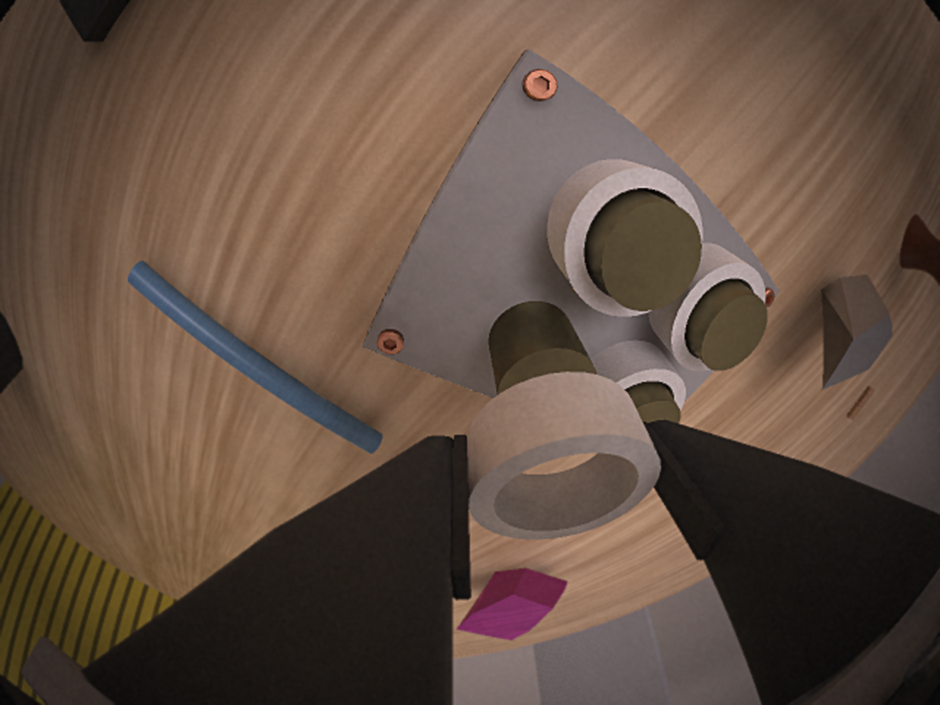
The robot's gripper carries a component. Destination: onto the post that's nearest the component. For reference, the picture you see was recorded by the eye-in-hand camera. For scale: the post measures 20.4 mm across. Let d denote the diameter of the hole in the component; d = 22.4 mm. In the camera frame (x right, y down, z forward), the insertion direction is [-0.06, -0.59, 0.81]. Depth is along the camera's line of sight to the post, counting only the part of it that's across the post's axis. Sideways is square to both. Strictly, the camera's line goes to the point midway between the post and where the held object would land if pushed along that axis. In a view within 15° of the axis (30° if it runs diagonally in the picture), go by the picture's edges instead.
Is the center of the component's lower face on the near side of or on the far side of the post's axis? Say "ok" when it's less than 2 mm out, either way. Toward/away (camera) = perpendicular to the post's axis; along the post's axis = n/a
ok

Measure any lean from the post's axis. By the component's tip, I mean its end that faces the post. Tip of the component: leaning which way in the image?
Right
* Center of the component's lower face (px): (553, 437)
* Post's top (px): (548, 390)
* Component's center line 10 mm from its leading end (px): (564, 485)
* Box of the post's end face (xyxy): [498, 348, 596, 425]
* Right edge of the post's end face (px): (596, 374)
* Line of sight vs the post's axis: 45°
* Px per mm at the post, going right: 5.0
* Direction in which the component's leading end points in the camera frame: [-0.03, -0.59, 0.81]
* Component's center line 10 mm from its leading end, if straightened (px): (566, 485)
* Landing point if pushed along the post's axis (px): (539, 390)
